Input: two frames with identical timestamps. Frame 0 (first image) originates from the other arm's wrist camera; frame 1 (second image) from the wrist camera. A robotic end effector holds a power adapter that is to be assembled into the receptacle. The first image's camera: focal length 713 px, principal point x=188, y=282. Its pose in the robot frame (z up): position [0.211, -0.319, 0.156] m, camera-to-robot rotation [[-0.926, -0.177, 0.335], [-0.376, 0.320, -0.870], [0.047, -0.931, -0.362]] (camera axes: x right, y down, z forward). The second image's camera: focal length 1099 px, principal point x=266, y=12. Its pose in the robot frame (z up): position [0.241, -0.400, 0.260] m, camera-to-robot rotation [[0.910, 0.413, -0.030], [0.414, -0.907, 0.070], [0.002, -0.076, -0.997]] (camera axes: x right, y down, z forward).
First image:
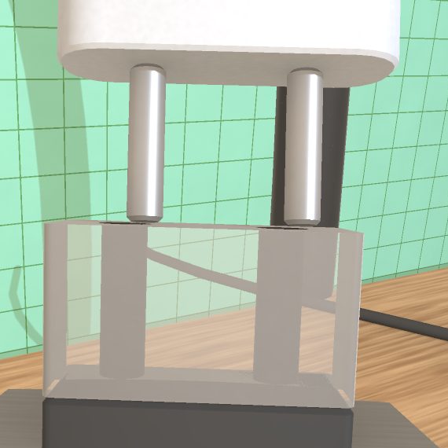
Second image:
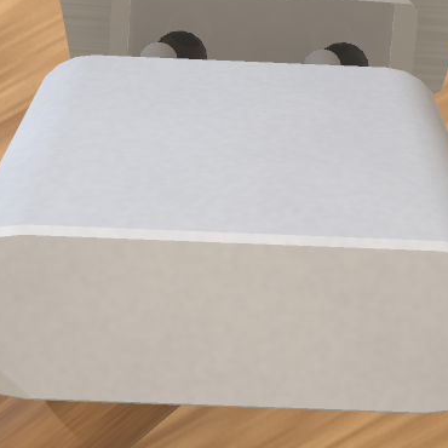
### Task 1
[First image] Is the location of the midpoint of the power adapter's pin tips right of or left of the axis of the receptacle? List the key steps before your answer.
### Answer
Tip at x=223, y=223, receptacle at x=203, y=225
Gap along the axis ≈ 0.4 mm
Pushed straight in, it lands at x=223, y=226
Its miss has a component of 19.9 px right
Scale that way ≈ 8.29 px/mm
Offset = 19.9 / 8.29 = 2.4 mm
Answer: right
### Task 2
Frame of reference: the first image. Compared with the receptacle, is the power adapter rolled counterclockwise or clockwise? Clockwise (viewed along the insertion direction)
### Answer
counterclockwise
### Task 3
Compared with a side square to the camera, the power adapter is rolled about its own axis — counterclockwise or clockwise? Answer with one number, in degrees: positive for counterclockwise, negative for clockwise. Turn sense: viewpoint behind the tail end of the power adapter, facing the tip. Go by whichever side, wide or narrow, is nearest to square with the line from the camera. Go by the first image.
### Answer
3
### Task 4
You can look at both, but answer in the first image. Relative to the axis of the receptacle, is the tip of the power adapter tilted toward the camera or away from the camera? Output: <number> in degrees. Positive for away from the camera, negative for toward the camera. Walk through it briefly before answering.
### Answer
Tip at x=223, y=223
20 mm back along its center line: x=227, y=57
If it were straight, that would be at x=229, y=52
The difference has a component of 4.2 px away from the camera
At about 1.7 px/mm, that's 4.2 / 1.7 = 2.5 mm
Its tail end leans asin(2.5 / 20) = 7° that way, so its tip points toward the camera
Answer: -7
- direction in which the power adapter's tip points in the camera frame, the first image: [-0.02, 1.00, -0.01]
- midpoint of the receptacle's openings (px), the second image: x=261, y=63
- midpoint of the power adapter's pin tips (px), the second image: x=240, y=61
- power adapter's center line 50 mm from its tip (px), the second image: x=230, y=296
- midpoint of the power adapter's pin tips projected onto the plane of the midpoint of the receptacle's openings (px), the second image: x=240, y=61
